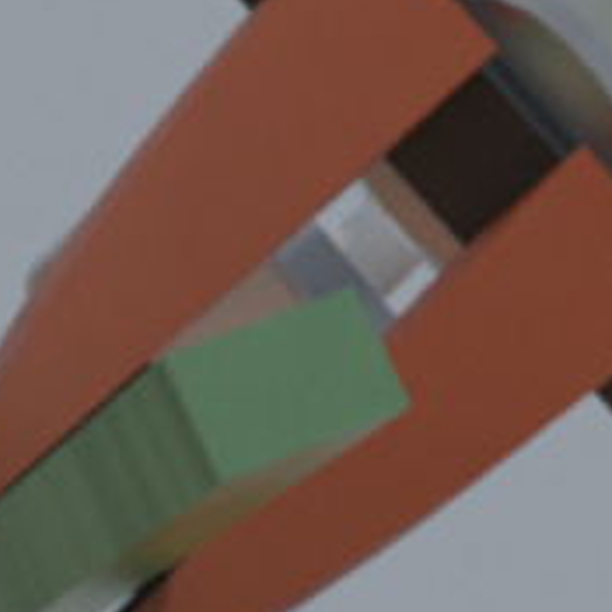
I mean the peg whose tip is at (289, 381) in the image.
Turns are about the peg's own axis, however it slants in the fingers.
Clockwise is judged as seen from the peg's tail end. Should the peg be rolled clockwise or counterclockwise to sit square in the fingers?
Clockwise
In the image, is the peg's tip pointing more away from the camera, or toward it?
Toward
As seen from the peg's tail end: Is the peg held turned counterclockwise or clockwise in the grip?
Counterclockwise
